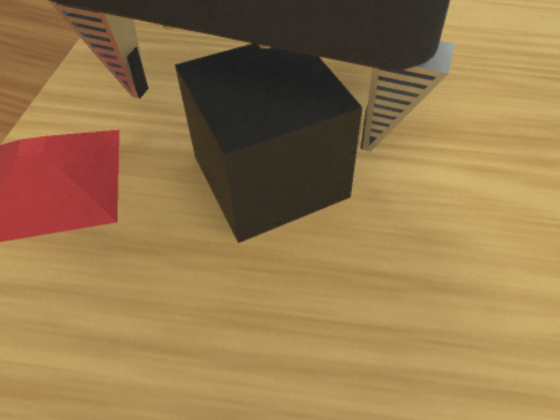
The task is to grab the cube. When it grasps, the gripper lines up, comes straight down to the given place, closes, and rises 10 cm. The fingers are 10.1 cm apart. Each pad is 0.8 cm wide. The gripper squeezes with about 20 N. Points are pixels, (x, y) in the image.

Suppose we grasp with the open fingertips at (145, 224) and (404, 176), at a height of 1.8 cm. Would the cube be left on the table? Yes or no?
Yes
